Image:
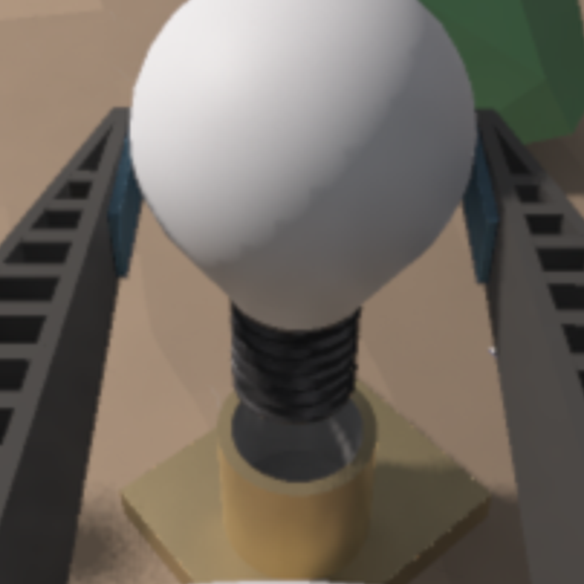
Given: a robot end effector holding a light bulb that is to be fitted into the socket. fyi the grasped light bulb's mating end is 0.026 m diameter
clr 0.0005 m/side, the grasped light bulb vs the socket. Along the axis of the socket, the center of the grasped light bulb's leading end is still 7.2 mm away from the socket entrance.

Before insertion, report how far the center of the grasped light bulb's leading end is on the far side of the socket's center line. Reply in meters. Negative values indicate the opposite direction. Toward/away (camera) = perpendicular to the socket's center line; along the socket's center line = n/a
0.0058

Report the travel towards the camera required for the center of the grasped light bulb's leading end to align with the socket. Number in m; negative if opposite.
0.0058

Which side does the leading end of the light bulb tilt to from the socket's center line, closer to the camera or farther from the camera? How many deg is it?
4 degrees closer

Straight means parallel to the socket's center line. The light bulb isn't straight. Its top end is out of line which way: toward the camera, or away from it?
away
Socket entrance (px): (296, 426)
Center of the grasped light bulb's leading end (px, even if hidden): (293, 380)
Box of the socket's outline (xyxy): [230, 375, 363, 482]
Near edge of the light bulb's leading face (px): (293, 424)
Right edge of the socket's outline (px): (363, 427)
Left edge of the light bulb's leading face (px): (235, 378)
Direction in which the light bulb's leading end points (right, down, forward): [0.00, 0.83, 0.55]
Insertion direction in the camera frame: [0.03, 0.79, 0.61]
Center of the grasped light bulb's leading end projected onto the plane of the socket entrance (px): (293, 403)
